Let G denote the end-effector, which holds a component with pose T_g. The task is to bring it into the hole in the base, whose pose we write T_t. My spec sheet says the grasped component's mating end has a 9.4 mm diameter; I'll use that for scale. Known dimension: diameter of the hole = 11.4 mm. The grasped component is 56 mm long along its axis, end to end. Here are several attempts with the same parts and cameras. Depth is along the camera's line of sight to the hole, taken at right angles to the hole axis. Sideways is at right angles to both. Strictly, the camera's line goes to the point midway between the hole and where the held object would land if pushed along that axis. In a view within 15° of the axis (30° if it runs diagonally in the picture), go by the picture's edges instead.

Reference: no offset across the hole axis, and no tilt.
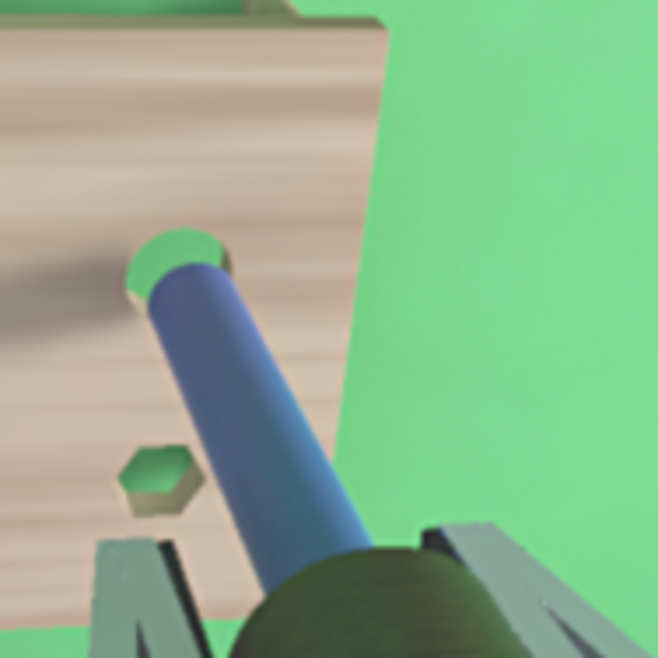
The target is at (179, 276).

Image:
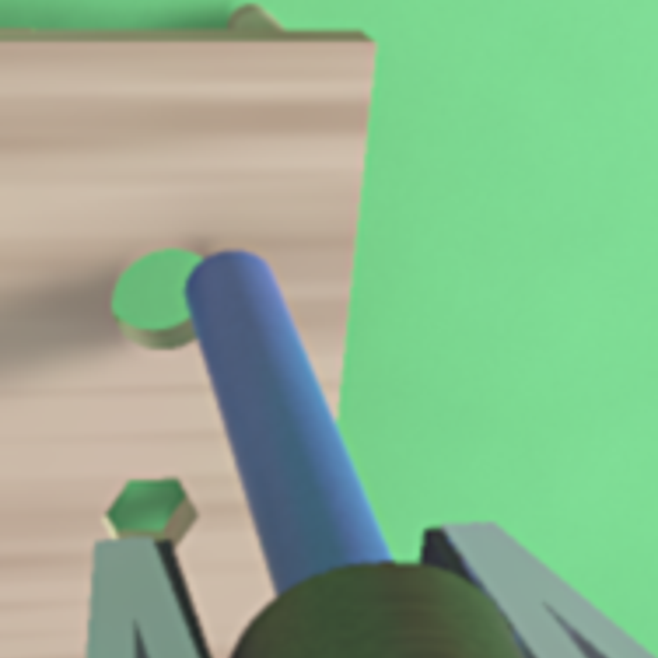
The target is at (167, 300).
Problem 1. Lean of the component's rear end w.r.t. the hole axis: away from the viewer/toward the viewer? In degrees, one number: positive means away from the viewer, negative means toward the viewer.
+3
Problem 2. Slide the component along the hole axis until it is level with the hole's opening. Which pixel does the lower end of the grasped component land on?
(225, 279)

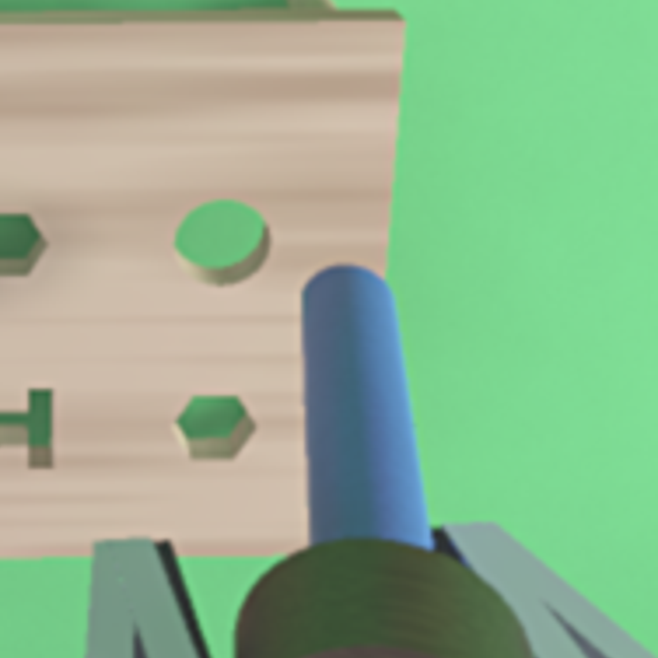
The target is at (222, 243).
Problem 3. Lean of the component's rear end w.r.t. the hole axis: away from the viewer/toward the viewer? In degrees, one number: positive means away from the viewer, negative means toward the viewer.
-5
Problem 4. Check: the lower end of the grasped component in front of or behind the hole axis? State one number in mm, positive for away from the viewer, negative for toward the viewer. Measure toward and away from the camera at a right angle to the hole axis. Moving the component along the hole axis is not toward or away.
-2
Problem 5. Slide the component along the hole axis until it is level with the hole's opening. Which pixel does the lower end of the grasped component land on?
(300, 201)

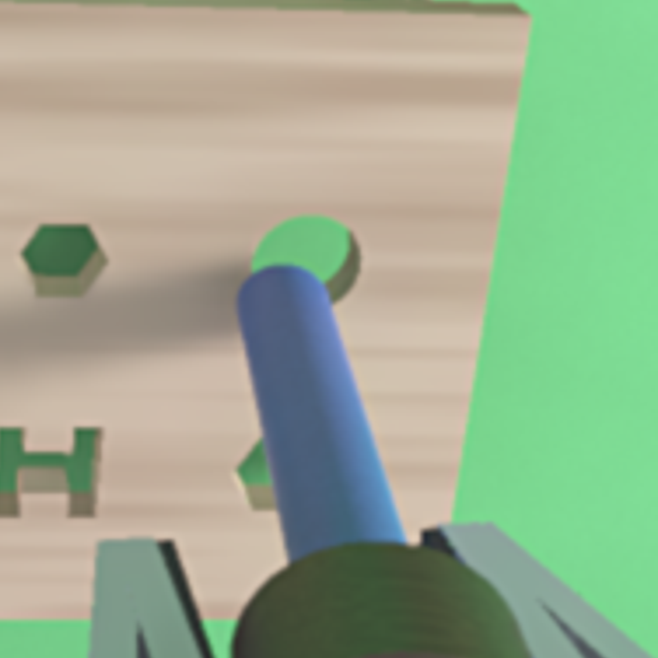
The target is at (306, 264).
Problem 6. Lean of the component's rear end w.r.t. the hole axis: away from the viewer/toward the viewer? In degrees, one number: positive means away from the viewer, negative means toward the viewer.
-4
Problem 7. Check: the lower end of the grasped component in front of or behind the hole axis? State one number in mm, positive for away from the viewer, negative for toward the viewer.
+2
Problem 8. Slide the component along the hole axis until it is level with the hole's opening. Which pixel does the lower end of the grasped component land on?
(278, 295)

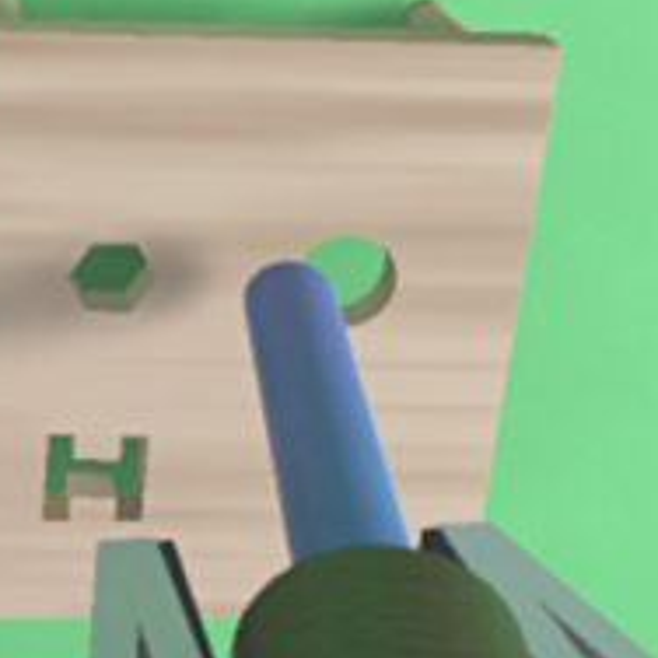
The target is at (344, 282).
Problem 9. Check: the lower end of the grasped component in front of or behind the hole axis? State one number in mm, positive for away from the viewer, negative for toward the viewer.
-6
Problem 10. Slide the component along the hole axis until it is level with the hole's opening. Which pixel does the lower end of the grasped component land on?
(271, 262)

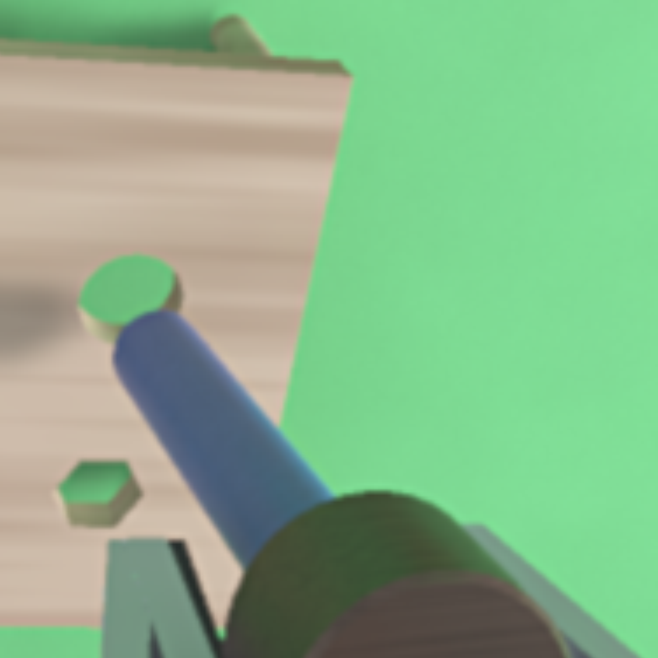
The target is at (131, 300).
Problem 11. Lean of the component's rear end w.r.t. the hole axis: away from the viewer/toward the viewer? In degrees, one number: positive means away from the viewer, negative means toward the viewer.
-10
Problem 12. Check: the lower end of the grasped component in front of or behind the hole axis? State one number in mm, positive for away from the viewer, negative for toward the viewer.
+1
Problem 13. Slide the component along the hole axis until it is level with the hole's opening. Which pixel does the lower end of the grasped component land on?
(138, 310)
